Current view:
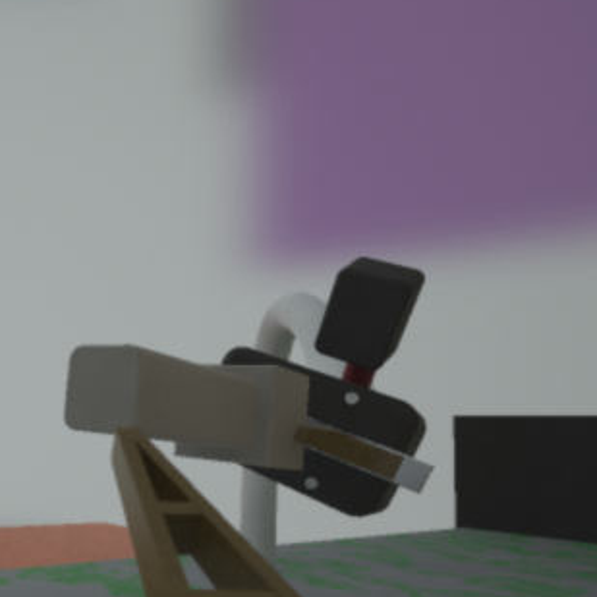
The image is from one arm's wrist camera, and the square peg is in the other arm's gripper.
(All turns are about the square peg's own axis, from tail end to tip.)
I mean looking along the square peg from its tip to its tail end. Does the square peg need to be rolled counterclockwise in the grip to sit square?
No
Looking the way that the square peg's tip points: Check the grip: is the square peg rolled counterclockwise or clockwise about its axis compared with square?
Clockwise
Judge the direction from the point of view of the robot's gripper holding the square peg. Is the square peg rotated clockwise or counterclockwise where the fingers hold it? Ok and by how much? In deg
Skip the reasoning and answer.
19 deg clockwise
